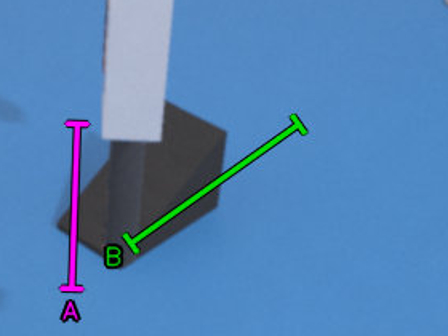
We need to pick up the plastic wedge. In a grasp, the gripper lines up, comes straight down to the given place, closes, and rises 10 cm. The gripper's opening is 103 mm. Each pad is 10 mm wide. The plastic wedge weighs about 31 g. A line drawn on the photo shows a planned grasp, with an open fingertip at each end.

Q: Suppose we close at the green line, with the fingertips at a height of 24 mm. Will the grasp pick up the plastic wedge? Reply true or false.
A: false
